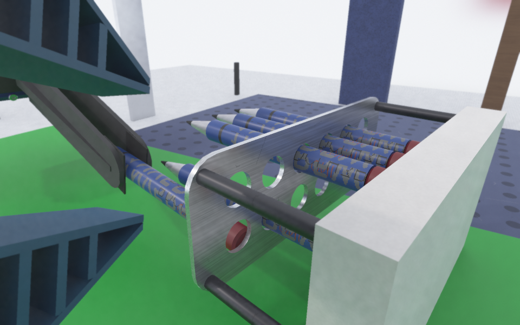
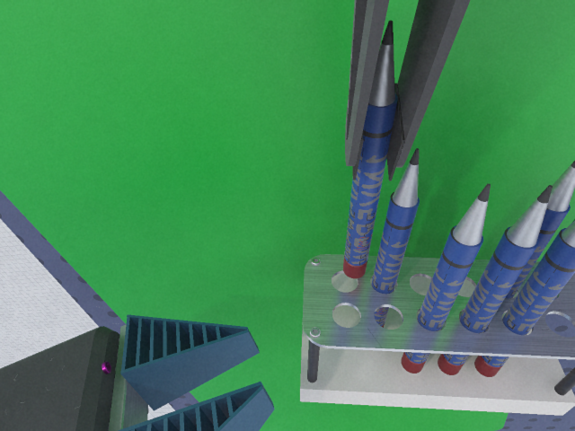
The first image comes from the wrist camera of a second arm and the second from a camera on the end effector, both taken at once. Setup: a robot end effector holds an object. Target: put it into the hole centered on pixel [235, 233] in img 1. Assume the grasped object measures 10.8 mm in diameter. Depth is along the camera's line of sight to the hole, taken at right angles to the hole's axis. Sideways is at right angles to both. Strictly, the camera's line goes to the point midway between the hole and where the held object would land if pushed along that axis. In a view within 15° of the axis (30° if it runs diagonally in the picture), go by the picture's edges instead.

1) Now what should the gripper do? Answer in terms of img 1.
Tilt the object's tail end 3° down in the image and 5° away from the camera, pivoting on its leading end. Move the object 0.9 mm up in the image and 7.9 mm towards the camera. Then guide it straight in.

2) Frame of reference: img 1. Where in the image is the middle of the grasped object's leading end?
[243, 241]

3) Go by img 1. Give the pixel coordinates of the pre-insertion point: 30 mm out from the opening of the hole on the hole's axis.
[183, 203]

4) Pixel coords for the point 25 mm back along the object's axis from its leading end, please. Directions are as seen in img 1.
[199, 212]

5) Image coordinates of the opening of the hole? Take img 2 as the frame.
[344, 281]

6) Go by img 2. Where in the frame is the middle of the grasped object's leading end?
[354, 270]

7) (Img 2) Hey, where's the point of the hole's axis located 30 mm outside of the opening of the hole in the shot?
[350, 237]

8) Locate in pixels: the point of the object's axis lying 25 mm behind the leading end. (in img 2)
[358, 238]

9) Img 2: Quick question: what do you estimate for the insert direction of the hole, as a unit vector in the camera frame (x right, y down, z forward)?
[0.01, 0.72, 0.69]

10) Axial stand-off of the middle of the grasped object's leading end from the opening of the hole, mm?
0.6 mm

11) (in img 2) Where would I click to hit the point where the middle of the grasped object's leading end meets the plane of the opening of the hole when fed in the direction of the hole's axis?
[354, 270]

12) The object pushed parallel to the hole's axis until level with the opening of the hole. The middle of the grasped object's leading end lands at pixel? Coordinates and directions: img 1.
[244, 242]

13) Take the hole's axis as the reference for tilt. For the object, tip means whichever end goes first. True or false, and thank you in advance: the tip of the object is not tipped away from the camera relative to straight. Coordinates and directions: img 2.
False
